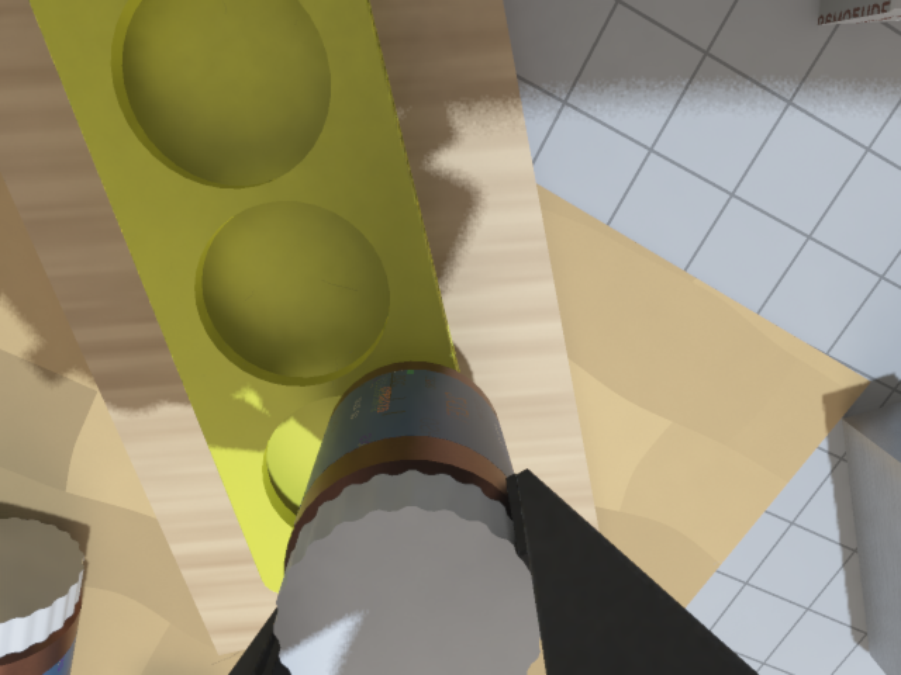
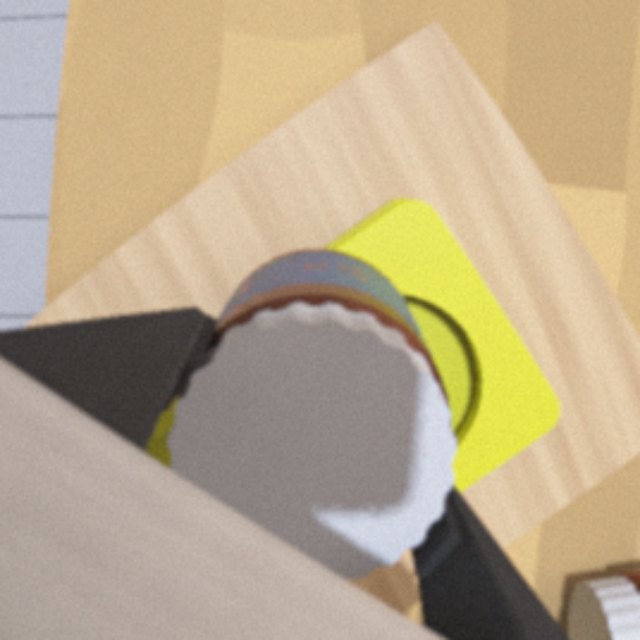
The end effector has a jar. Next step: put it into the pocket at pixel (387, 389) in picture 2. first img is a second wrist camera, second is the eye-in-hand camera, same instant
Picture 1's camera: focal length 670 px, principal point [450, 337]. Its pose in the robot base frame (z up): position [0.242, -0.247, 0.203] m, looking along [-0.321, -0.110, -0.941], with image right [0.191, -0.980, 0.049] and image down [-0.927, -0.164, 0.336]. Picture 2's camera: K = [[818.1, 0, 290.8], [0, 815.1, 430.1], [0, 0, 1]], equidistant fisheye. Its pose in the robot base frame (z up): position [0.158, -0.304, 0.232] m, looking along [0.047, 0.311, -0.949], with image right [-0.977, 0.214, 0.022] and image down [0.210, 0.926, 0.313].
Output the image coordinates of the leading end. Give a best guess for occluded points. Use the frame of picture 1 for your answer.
[414, 441]
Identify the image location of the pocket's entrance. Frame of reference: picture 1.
[350, 475]
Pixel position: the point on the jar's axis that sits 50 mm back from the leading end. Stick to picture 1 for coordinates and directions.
[412, 547]
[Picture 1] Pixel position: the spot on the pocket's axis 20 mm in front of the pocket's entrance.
[343, 517]
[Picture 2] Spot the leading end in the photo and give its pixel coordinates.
[317, 344]
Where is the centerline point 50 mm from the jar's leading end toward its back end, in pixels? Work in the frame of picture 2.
[314, 412]
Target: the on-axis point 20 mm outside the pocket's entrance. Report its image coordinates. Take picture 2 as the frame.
[399, 413]
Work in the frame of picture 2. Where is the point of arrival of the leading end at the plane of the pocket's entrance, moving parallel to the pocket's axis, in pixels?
[316, 342]
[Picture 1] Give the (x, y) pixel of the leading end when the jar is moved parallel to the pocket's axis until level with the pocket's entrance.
[414, 436]
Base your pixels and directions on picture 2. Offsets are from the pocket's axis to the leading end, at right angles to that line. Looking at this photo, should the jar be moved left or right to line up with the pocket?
It should be moved right.
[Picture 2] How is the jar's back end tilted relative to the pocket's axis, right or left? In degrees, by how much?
left, 4°
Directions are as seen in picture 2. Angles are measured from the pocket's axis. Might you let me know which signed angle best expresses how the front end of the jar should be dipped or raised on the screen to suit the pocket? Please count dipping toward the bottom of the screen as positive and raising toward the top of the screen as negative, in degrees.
+2°
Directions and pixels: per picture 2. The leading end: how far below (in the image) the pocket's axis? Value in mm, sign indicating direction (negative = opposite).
-11.9
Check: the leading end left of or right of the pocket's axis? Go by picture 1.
right
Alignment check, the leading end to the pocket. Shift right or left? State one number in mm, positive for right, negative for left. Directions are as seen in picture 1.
-16.4
